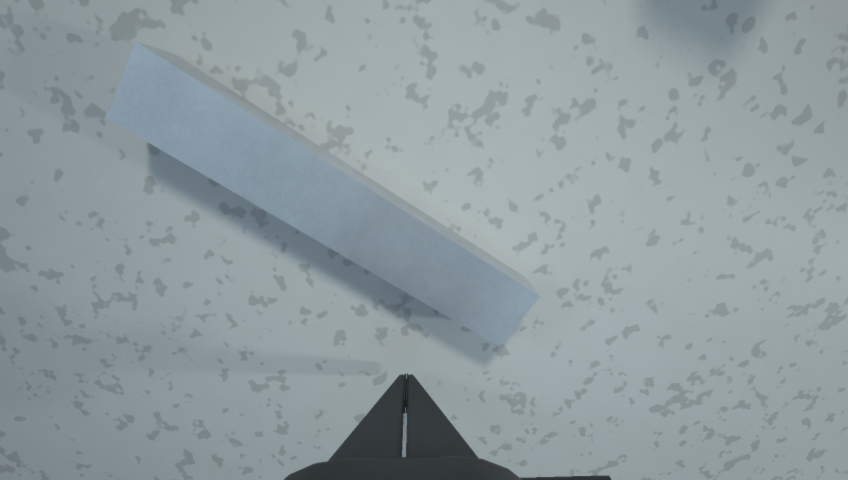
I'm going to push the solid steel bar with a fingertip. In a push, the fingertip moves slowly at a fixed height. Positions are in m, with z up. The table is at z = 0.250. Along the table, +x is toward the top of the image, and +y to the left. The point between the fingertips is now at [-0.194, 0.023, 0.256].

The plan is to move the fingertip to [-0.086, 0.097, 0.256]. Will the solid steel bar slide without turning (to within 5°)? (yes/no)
no

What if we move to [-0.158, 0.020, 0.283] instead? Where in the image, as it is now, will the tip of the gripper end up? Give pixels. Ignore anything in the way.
[410, 344]

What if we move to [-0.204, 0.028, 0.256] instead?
[395, 399]

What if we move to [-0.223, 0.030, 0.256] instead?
[391, 434]

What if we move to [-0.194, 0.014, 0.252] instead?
[427, 373]
